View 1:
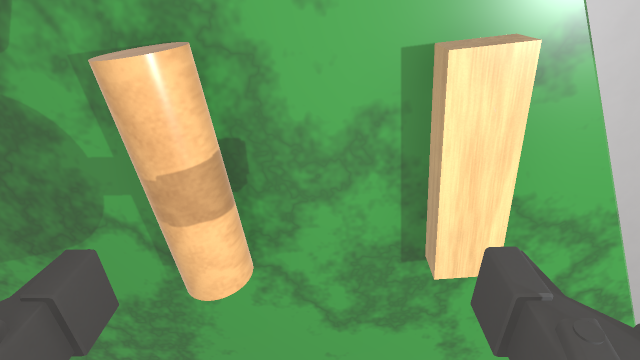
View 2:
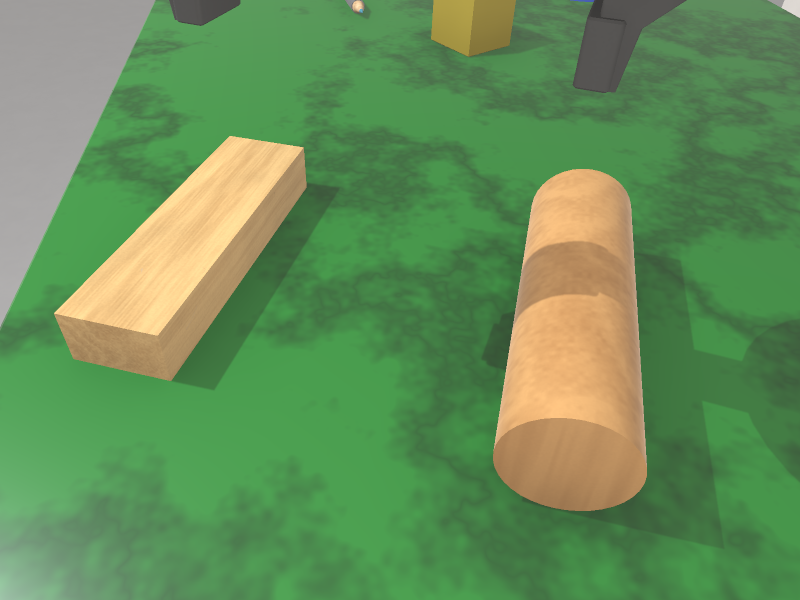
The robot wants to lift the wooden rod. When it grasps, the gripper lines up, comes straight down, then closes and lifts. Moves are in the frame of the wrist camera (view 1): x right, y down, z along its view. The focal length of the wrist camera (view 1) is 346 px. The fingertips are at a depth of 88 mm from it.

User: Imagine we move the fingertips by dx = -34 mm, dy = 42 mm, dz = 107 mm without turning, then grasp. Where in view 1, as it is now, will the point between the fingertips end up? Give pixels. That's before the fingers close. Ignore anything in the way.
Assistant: (245, 297)

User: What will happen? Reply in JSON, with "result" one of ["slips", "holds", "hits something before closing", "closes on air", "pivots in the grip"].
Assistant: {"result": "slips"}

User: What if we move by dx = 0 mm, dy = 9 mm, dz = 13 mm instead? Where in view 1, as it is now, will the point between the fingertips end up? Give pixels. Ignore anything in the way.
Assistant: (294, 297)

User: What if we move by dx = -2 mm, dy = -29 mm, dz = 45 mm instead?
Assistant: (296, 169)
